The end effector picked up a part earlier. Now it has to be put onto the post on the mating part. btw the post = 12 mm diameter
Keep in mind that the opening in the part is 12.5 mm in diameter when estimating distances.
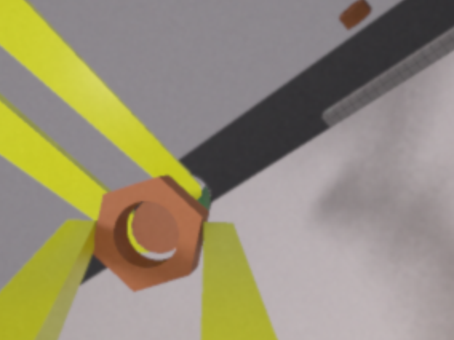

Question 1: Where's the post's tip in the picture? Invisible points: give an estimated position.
[159, 226]
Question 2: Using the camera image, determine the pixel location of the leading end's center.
[157, 228]
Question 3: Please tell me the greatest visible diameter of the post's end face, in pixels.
56 px
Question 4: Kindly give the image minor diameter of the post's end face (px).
55 px
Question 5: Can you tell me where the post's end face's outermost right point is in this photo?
[187, 226]
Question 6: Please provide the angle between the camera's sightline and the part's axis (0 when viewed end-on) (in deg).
14°
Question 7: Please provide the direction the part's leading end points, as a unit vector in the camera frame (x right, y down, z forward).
[0.14, -0.02, 0.99]
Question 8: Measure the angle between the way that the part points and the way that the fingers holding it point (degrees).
16°
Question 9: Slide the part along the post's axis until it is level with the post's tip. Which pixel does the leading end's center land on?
[160, 226]
